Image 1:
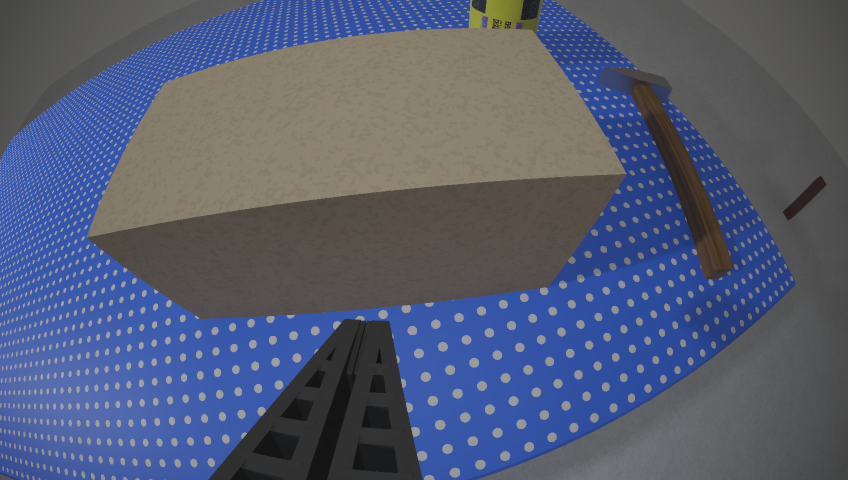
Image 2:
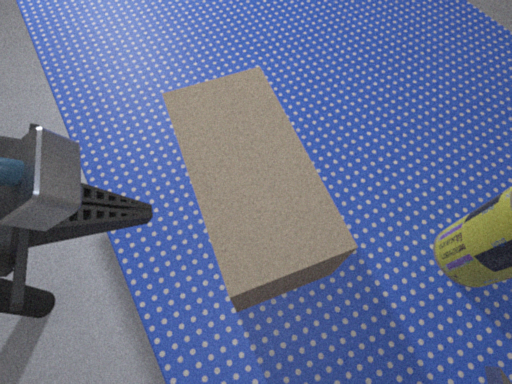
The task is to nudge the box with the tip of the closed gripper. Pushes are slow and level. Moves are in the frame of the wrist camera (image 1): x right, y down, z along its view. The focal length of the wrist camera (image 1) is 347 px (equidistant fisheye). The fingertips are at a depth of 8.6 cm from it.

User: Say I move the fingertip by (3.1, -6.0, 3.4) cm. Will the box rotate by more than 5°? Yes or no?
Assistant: Yes

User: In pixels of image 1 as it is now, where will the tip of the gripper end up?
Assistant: (471, 145)
